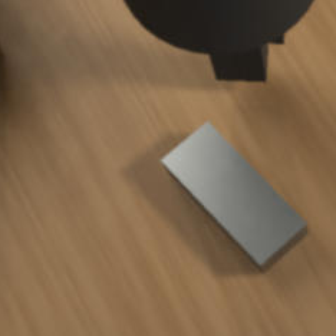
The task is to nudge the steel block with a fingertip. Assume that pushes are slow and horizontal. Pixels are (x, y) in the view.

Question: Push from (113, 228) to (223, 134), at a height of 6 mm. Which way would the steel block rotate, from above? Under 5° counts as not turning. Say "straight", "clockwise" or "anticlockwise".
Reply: clockwise
